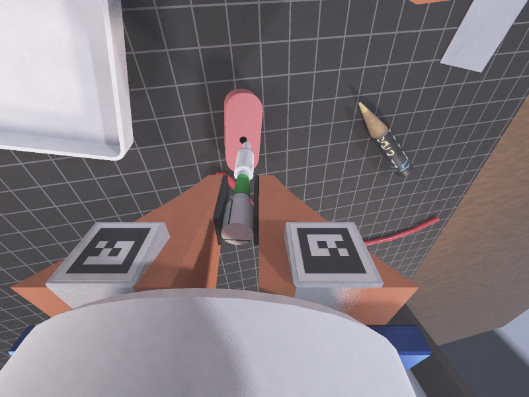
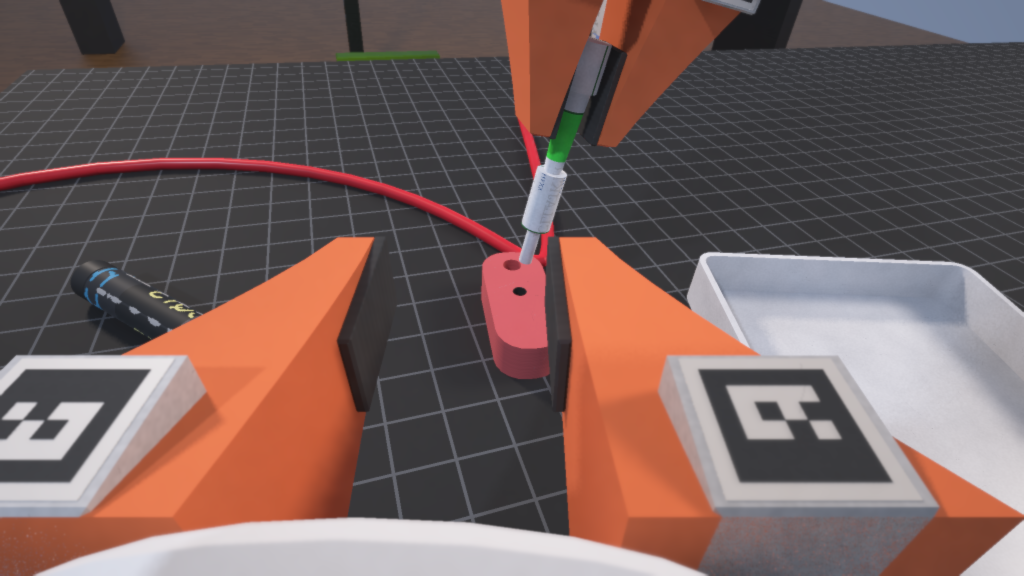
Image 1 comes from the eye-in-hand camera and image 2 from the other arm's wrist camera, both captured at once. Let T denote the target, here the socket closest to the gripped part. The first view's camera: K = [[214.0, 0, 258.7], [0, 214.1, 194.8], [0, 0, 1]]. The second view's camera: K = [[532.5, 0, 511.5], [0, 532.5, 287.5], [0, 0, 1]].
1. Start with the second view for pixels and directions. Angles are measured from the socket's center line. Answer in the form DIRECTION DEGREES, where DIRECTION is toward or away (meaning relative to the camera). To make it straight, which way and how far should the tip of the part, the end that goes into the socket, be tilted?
away 6
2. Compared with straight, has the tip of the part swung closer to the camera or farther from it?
closer
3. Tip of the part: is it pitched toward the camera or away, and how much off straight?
Toward, 6°
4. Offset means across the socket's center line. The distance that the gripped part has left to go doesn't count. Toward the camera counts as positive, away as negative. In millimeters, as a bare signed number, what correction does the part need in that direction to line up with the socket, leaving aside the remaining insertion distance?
-3
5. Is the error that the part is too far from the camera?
No
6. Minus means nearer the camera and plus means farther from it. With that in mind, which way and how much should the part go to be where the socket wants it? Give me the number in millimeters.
+3 mm
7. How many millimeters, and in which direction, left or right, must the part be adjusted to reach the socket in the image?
1 mm, left
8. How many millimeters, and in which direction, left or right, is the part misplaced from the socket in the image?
1 mm, right
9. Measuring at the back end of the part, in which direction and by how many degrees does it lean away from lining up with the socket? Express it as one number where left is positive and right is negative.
-10°
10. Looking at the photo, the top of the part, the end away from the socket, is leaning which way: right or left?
right
